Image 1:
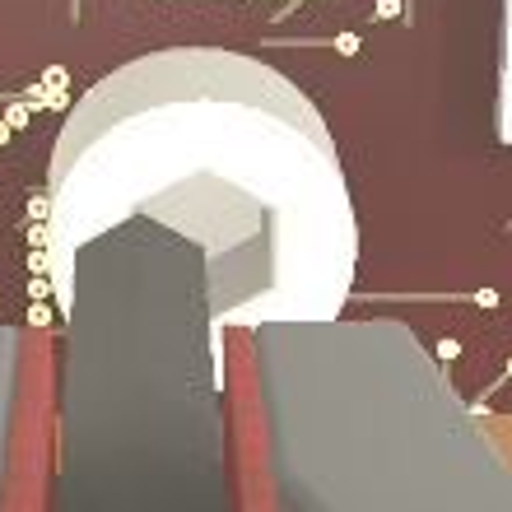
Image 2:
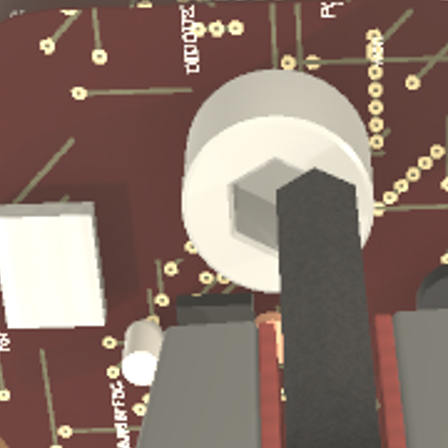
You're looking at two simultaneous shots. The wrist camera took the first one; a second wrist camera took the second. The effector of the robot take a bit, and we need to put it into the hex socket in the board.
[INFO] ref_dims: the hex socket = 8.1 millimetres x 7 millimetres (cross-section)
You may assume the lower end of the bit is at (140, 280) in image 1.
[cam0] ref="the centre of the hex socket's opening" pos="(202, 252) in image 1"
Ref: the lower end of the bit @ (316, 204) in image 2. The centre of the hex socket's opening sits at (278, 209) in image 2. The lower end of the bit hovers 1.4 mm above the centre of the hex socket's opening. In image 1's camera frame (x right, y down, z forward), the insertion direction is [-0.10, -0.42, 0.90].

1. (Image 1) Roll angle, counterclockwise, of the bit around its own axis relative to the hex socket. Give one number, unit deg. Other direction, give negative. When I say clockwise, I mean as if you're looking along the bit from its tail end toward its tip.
1
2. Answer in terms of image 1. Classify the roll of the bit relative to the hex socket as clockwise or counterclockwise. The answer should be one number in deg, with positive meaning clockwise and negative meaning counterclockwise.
-1
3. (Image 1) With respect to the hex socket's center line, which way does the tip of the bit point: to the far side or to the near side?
Far side
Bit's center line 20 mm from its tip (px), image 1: (140, 409)
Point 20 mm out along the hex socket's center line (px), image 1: (222, 414)
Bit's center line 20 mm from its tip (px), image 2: (327, 351)
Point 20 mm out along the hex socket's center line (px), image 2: (277, 334)
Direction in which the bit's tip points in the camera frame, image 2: [-0.07, -0.69, 0.72]
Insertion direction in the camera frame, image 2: [-0.05, -0.62, 0.78]
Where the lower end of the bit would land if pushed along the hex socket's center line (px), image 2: (316, 197)
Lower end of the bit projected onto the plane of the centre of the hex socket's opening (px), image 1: (139, 270)
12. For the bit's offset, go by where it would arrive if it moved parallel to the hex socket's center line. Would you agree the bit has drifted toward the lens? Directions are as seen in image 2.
Yes
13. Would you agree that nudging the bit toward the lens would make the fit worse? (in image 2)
Yes
